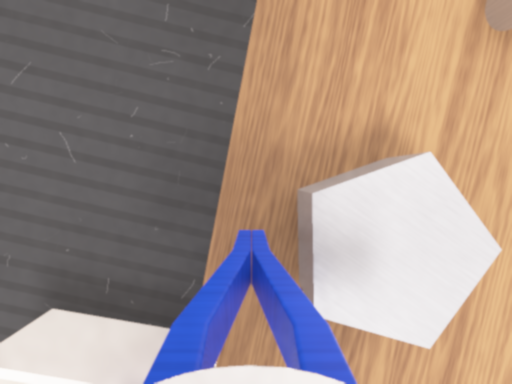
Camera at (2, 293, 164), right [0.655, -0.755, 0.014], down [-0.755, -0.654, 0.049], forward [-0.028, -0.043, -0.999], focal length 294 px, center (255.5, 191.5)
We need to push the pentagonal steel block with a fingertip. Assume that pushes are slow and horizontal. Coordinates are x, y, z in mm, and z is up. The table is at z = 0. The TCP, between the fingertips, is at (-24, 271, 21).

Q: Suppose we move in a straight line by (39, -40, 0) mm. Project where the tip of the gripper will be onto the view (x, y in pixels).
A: (363, 240)

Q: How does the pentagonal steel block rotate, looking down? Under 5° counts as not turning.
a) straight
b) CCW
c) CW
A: a
